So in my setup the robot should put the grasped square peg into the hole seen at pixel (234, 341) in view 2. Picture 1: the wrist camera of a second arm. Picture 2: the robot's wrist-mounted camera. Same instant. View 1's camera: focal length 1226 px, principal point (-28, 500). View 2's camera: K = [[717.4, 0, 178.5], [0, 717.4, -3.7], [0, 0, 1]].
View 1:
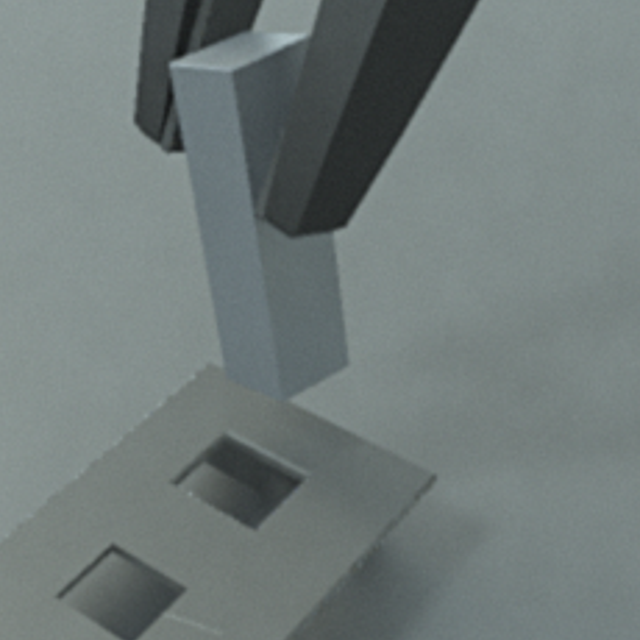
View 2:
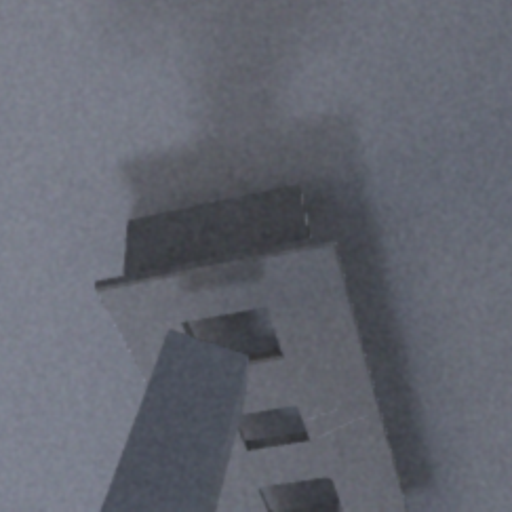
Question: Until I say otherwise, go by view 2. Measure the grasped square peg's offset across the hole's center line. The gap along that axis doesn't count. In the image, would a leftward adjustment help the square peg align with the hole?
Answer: No

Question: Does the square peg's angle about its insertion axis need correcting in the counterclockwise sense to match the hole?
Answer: Yes.

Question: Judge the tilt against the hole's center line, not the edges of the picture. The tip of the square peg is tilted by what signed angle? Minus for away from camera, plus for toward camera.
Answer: +3°

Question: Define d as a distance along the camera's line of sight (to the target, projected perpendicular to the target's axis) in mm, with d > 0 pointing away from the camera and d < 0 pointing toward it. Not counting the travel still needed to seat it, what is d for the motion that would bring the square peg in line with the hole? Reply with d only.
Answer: 10.2

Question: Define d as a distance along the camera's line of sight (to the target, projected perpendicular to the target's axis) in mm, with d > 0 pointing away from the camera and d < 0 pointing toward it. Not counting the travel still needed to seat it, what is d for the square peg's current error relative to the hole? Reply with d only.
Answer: -10.2

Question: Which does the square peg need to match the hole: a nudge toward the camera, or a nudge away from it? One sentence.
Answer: It needs a nudge away from the camera.

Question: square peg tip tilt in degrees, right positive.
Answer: 19
